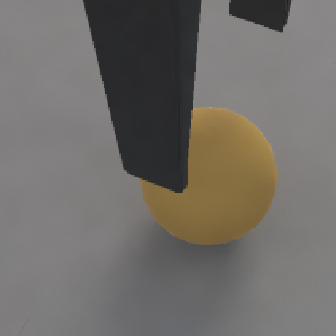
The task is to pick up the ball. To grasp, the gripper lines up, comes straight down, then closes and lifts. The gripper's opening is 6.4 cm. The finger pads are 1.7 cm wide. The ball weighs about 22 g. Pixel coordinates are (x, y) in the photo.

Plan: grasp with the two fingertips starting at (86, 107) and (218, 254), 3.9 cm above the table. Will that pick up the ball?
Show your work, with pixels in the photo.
Way in: clear.
Between the pads: nothing. They close 0.5 cm short of it.
Answer: No
